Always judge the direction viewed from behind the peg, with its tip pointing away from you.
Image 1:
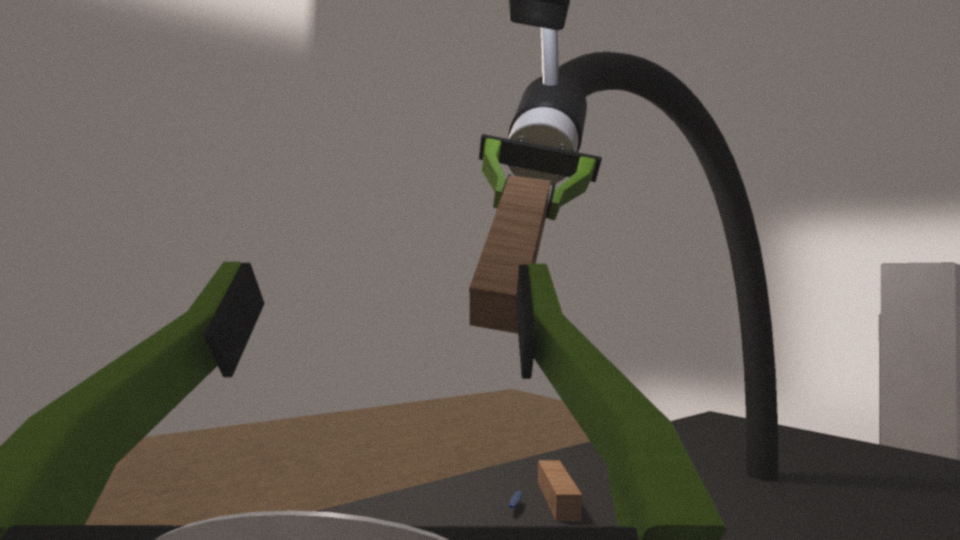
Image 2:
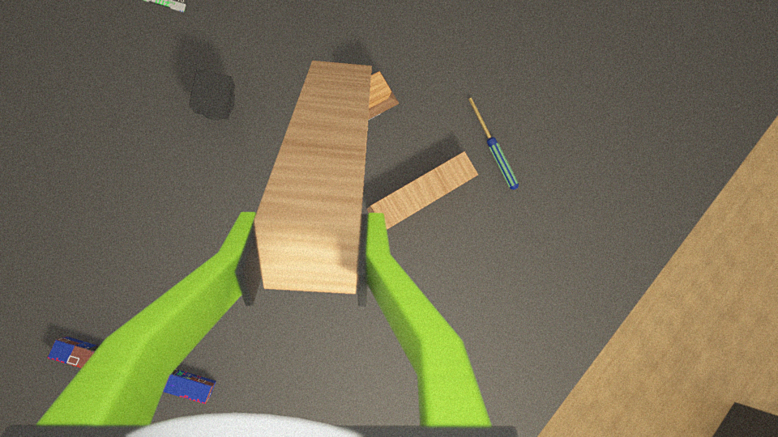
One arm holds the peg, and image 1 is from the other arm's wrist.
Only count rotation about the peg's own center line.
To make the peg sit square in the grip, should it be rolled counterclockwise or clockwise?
Counterclockwise
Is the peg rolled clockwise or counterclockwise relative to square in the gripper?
Clockwise
